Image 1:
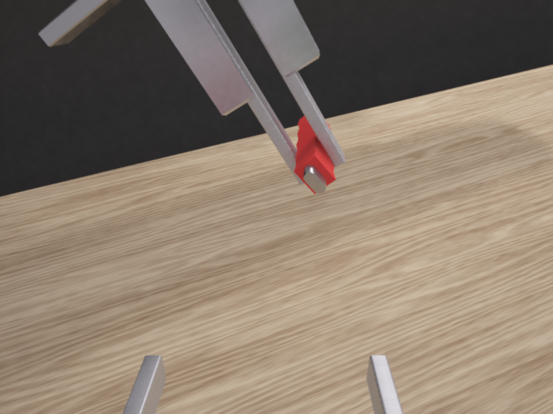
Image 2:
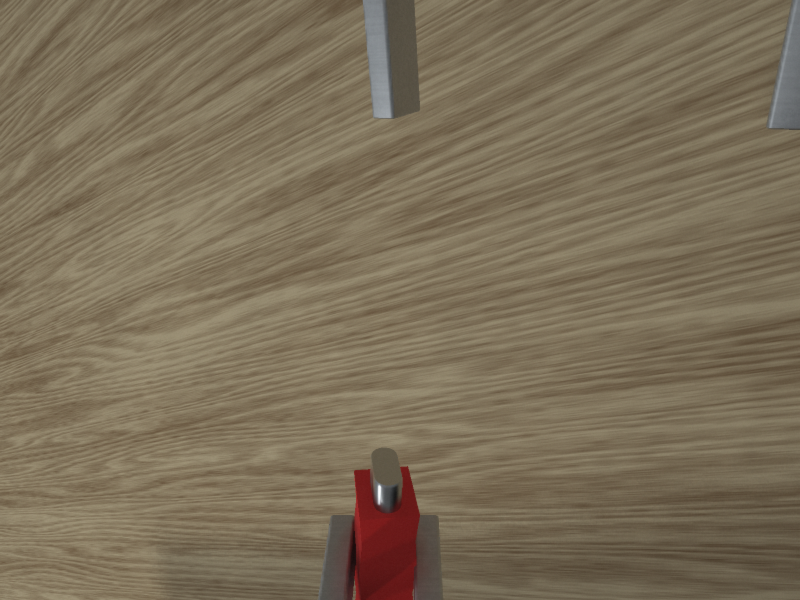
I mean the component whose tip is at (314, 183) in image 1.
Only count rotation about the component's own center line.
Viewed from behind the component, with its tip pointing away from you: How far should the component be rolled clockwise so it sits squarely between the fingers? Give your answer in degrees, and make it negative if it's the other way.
-9
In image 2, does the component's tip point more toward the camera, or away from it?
Toward
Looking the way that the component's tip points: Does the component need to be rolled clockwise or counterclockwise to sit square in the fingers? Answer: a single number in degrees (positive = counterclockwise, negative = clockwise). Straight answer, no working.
9
